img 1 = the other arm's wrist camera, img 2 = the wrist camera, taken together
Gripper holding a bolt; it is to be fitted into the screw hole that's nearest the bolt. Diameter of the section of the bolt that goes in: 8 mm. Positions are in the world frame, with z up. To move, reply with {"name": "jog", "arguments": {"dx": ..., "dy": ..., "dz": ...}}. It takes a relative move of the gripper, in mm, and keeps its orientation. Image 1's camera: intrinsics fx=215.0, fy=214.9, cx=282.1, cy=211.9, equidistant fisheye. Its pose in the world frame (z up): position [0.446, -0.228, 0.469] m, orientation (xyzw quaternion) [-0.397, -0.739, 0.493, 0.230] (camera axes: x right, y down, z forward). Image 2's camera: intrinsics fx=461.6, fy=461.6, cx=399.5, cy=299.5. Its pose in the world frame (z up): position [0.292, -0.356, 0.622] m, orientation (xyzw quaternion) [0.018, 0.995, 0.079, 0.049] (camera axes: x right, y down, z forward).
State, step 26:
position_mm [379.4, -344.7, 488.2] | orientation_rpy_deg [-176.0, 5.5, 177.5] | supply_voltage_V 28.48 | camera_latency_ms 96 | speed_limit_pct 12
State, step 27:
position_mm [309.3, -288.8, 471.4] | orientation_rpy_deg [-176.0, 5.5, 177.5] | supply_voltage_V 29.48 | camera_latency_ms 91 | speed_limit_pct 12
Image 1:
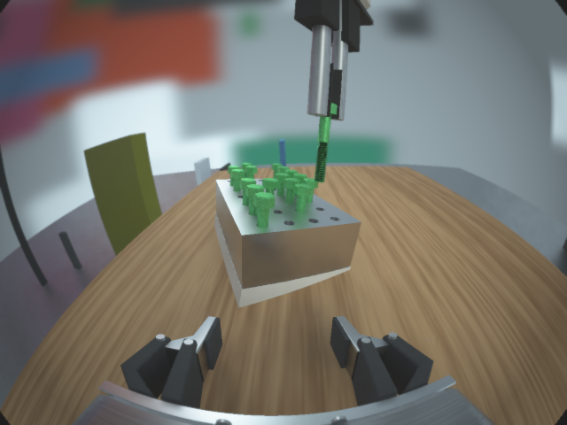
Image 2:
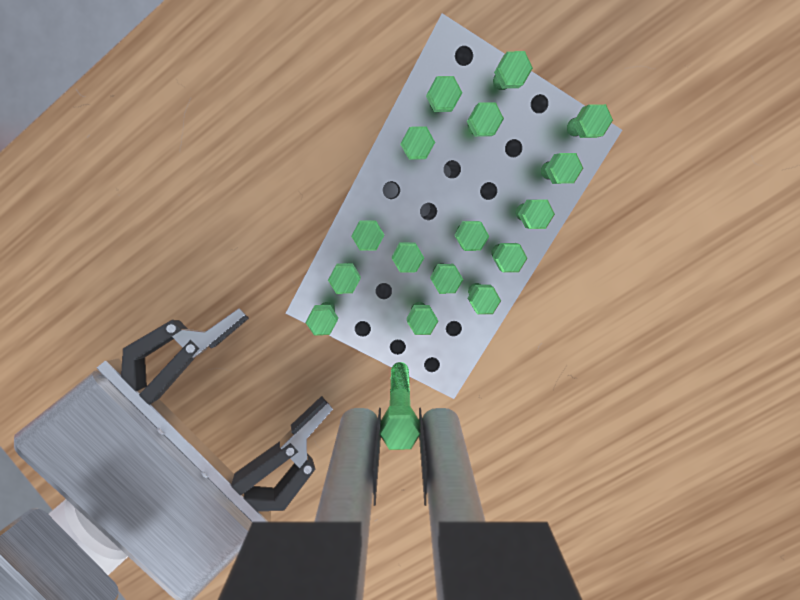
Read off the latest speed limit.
12%

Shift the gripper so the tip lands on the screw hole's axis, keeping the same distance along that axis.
{"name": "jog", "arguments": {"dx": 0.0, "dy": 0.0, "dz": 0.0}}

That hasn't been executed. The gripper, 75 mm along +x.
{"name": "jog", "arguments": {"dx": 75.0, "dy": 0.0, "dz": 0.0}}

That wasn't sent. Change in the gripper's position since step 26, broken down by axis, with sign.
[-70.1, 55.9, -16.8]
